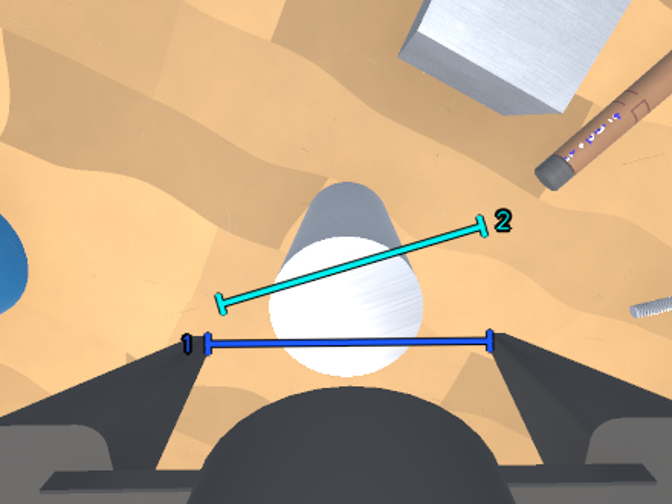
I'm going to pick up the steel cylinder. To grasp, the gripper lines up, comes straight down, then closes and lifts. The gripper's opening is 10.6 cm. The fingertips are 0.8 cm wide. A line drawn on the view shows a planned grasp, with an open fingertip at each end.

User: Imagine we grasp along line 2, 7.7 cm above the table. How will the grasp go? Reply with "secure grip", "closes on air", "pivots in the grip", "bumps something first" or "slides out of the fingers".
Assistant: secure grip
